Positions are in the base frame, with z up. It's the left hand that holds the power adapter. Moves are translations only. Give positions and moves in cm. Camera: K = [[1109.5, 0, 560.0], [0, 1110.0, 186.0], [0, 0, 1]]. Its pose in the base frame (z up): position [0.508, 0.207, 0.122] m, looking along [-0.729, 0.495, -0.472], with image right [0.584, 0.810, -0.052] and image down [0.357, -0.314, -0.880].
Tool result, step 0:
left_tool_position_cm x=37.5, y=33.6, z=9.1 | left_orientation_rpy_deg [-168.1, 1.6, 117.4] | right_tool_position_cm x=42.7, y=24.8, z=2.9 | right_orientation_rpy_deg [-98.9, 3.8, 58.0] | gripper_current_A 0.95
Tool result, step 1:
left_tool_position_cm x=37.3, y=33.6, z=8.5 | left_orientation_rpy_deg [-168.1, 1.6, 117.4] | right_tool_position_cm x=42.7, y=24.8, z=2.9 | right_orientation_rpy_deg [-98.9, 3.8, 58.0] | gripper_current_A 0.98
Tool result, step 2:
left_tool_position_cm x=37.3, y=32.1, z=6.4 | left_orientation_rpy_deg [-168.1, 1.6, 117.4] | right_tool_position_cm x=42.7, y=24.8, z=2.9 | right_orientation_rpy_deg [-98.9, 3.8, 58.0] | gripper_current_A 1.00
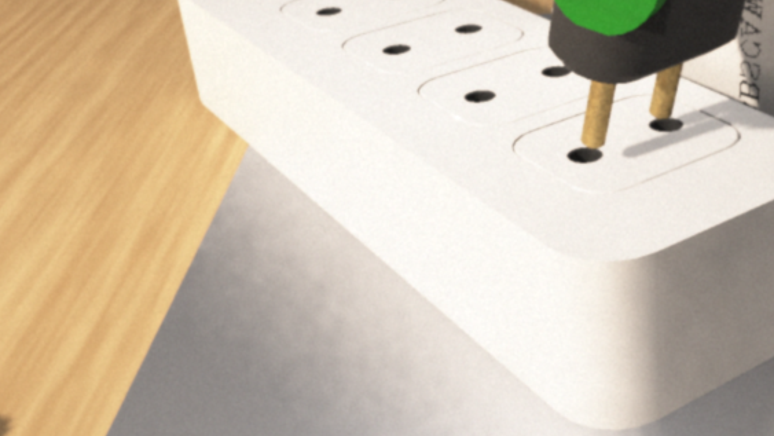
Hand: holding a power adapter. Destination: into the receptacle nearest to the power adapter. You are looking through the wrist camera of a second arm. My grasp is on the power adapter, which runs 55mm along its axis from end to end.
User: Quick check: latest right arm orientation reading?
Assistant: [-98.9, 3.8, 58.0]
